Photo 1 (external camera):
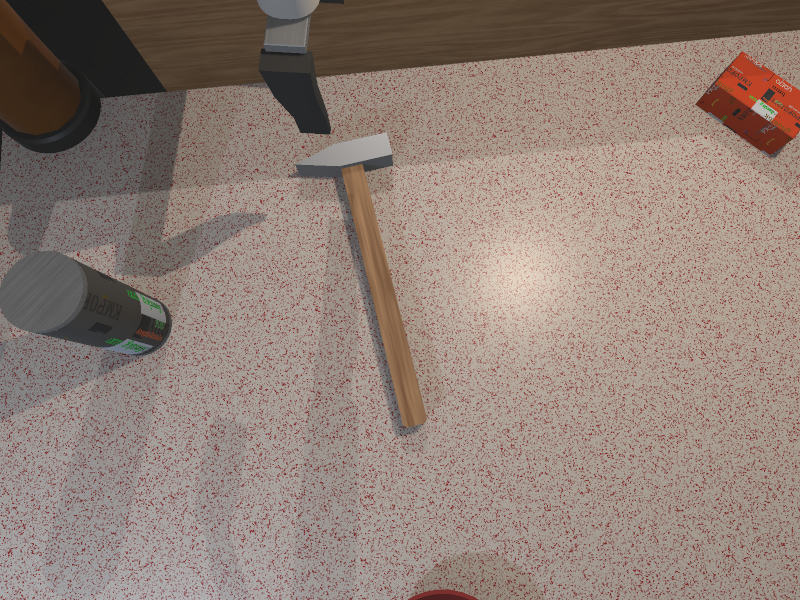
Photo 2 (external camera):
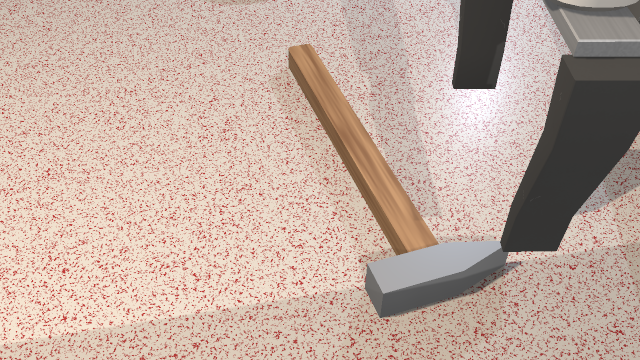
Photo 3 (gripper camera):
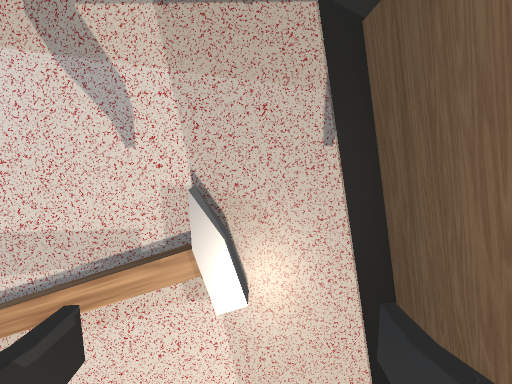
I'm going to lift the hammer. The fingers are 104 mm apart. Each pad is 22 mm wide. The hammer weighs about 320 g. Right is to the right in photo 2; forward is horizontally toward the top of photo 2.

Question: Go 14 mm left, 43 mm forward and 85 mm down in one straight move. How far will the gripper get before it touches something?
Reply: All the way
